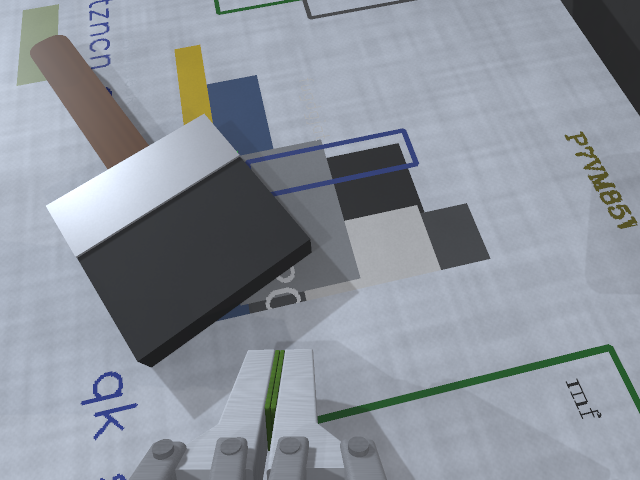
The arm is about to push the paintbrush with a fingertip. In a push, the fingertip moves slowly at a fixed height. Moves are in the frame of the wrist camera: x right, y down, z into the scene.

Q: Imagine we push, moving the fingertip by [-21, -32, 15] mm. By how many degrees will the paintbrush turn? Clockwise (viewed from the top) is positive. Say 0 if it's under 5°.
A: 0
